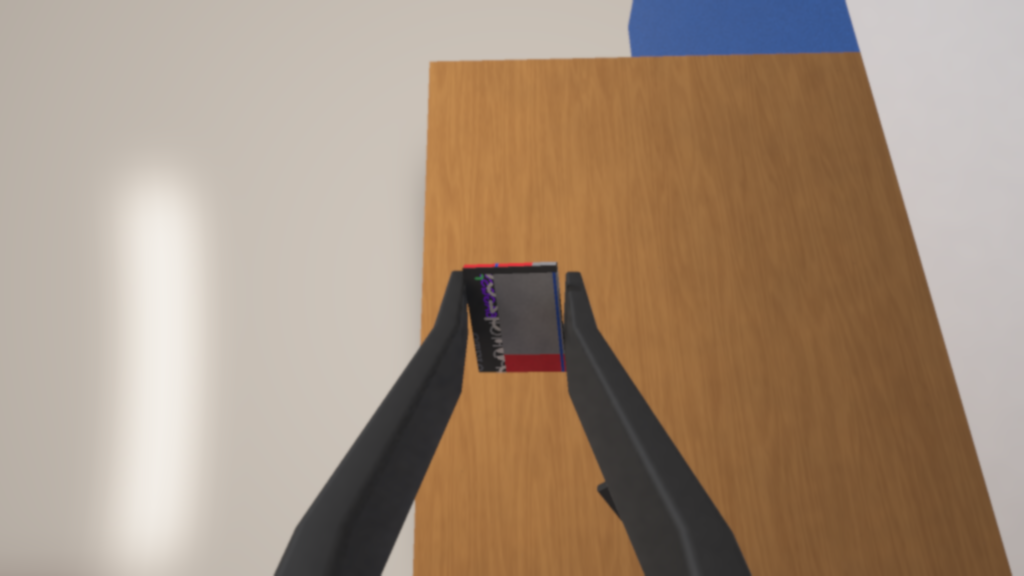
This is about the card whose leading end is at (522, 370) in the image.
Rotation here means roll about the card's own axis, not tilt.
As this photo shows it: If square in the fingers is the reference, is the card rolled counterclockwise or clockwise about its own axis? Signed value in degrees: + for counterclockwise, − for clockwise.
-8.5
